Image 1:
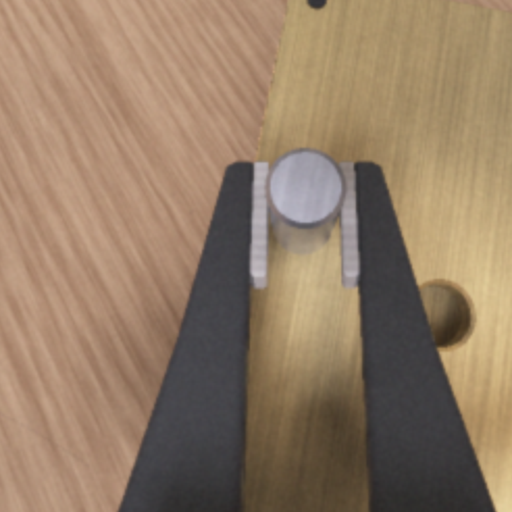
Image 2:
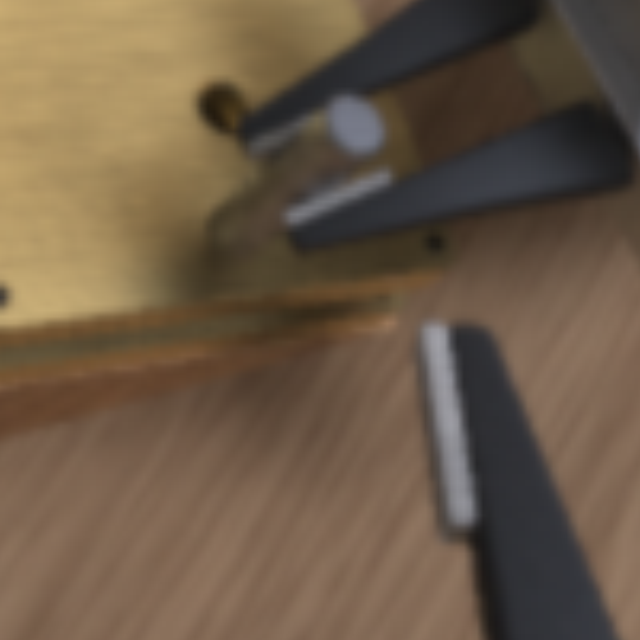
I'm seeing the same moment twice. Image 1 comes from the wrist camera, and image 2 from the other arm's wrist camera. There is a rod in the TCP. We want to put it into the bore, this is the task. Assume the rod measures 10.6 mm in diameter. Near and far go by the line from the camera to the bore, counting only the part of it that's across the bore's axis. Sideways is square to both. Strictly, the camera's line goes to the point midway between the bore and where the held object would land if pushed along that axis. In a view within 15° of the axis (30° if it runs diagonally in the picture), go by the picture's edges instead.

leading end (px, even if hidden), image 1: [302, 224]
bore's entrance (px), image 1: [441, 315]
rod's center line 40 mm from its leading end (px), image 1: [305, 187]
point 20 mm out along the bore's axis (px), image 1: [470, 312]
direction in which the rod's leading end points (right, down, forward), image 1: [0.00, 0.28, 0.96]
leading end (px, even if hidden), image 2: [231, 233]
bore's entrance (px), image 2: [225, 107]
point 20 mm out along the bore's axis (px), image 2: [274, 47]
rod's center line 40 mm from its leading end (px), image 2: [354, 126]
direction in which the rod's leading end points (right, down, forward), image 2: [-0.40, 0.43, 0.81]
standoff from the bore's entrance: 3.8 mm
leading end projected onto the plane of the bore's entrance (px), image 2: [222, 243]
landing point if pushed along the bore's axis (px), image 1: [301, 226]

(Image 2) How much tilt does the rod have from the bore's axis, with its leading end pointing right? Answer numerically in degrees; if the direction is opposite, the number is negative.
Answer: -3

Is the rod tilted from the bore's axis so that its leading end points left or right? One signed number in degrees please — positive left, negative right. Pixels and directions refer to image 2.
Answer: 3

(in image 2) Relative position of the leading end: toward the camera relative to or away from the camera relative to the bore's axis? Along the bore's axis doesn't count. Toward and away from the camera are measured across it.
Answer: toward

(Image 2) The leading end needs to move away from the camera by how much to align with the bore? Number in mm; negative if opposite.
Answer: 24.4

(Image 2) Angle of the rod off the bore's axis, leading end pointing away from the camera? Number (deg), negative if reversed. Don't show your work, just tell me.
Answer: 1
